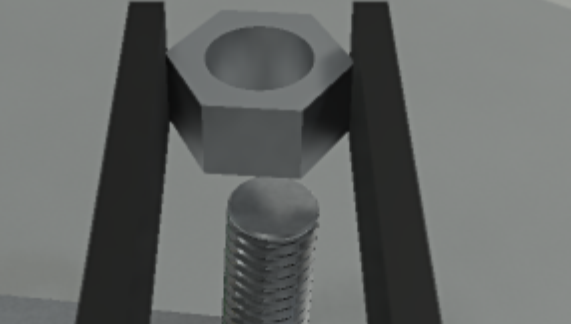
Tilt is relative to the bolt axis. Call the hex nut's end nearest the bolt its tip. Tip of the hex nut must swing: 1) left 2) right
1
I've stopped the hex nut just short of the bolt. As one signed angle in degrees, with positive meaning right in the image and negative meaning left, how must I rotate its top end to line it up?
3°
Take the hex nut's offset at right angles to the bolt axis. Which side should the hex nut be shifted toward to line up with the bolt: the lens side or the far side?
the lens side
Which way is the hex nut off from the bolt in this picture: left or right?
left
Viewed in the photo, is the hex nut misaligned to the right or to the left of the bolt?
Left
